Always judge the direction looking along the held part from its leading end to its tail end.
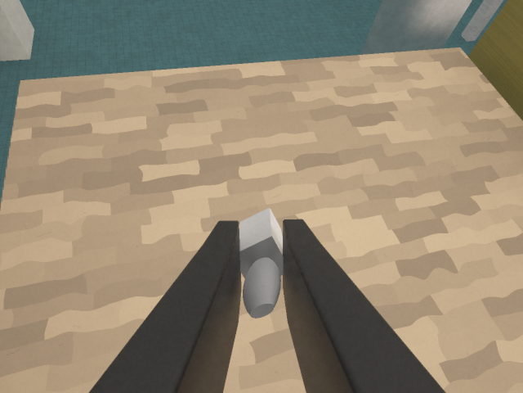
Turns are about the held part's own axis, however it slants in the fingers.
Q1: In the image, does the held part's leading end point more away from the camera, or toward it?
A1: away

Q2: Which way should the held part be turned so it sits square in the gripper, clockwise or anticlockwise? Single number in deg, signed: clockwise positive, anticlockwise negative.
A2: -26
